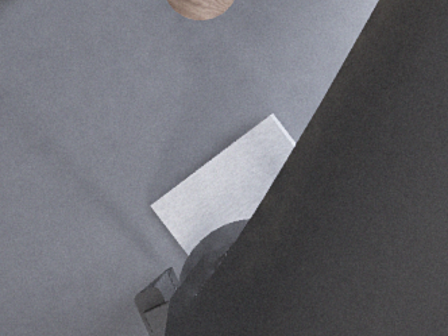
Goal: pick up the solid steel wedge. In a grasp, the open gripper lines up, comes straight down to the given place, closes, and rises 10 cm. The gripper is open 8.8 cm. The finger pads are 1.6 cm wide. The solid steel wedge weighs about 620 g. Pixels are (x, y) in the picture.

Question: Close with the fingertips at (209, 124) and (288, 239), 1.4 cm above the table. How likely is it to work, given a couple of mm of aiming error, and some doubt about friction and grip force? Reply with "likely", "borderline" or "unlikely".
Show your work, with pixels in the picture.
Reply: Way in: clear.
The fingers overlap it by 0.5 cm from their tips.
Width at the pads: 5.6 cm
Once gripped, the pads press on it head-on.
Weight: about 620 g
Center of mass: (252, 182), 0.2 cm horizontally from the middle of where it's gripped
The pads can hold that.
Answer: likely
